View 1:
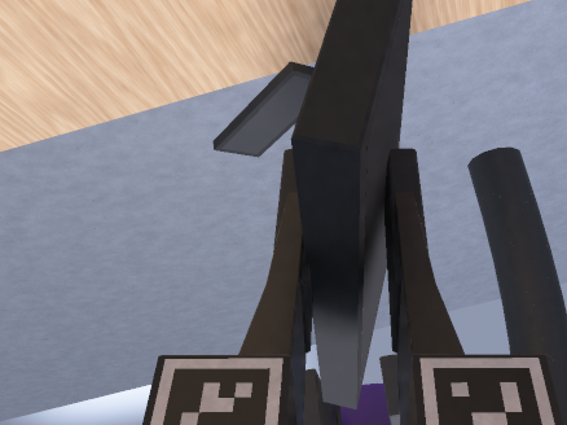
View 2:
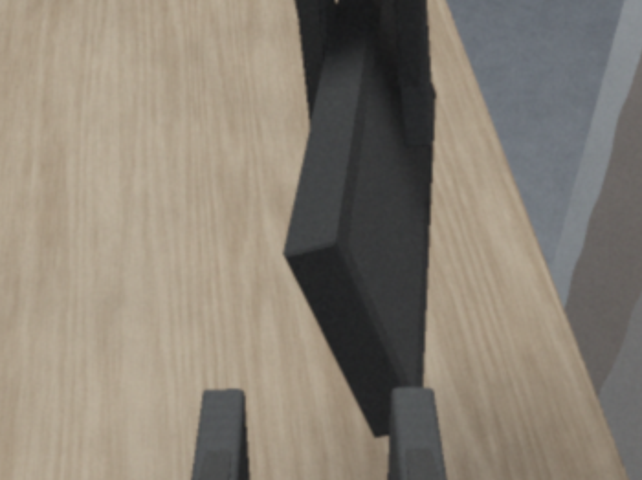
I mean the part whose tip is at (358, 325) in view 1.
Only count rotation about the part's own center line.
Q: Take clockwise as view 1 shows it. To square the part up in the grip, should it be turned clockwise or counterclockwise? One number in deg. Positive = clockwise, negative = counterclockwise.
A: -13.1
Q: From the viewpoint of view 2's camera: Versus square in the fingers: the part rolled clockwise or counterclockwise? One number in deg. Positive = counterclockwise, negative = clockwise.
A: +13.1
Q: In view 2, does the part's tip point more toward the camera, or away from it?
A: Toward
